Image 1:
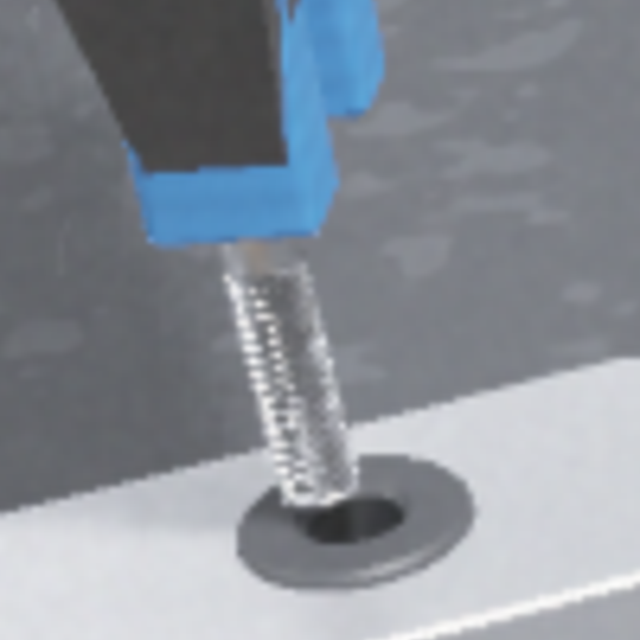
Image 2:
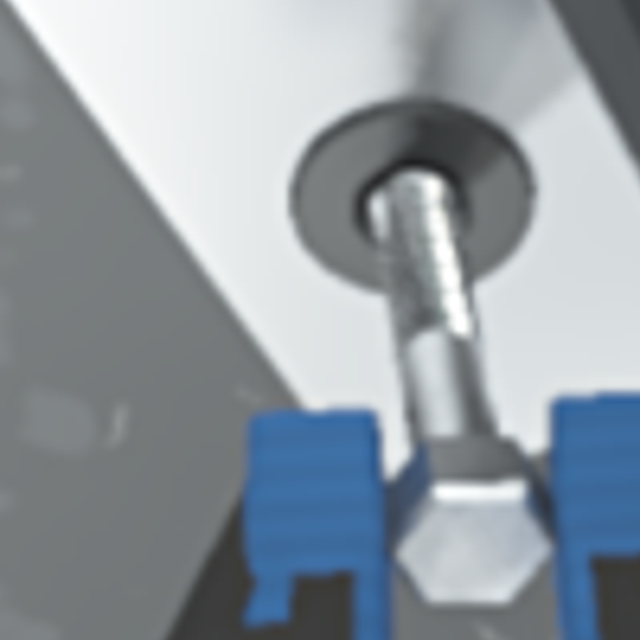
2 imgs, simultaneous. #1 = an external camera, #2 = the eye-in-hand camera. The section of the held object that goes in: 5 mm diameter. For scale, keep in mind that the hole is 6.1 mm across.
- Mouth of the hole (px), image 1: (353, 512)
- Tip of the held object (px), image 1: (322, 490)
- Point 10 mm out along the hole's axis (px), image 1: (323, 369)
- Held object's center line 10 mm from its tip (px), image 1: (283, 341)
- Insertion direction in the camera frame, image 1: [0.13, 0.80, 0.59]
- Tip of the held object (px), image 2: (412, 204)
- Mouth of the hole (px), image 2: (413, 209)
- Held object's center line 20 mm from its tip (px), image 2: (451, 421)
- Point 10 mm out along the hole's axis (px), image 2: (417, 320)
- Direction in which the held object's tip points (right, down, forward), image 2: [-0.15, -0.62, 0.77]
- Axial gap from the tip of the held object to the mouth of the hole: 1.6 mm
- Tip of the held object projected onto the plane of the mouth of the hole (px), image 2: (411, 187)
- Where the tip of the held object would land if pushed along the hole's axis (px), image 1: (326, 513)
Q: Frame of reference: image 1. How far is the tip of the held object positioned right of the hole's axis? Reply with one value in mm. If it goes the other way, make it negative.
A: -1.6
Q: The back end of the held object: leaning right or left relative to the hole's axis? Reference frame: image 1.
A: Left
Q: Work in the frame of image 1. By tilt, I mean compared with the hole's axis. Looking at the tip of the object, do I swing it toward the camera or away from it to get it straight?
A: Away
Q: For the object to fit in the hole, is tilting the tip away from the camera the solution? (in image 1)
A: Yes
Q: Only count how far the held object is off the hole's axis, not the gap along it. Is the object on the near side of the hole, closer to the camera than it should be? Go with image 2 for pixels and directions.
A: Yes
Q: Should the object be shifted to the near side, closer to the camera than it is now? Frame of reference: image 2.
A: No
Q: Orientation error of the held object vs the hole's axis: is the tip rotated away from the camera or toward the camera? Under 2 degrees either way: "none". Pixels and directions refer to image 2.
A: Away
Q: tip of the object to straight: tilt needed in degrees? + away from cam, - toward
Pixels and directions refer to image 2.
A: -4°
